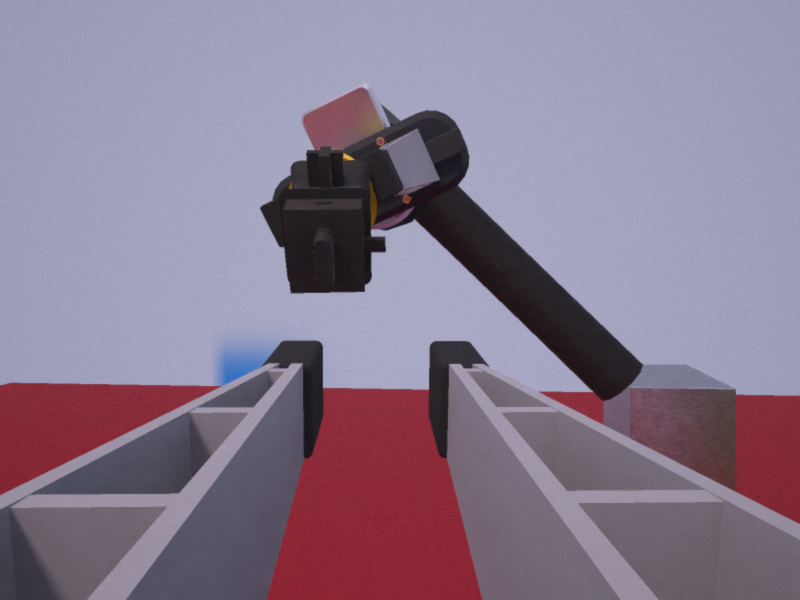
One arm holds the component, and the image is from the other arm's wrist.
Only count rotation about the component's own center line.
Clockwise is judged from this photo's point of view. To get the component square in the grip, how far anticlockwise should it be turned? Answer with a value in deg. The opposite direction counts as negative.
+25
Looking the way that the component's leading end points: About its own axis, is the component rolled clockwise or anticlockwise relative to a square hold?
anticlockwise
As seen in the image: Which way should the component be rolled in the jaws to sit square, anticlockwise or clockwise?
anticlockwise
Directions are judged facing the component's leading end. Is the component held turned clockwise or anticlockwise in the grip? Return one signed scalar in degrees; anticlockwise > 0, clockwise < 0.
-25
